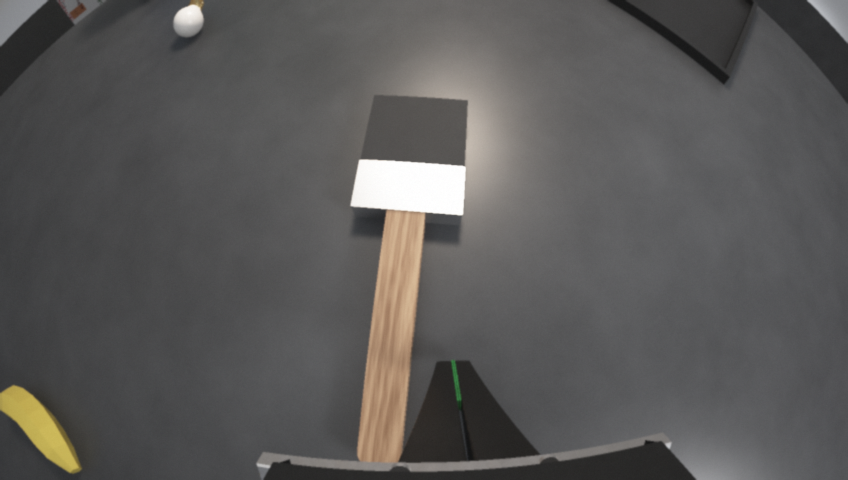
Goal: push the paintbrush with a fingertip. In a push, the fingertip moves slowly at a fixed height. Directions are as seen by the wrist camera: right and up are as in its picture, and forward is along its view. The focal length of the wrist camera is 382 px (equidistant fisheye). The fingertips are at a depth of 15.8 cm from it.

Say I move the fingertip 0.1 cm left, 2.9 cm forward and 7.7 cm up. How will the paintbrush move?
It slides, and turns counterclockwise by about 5° (seen from above).
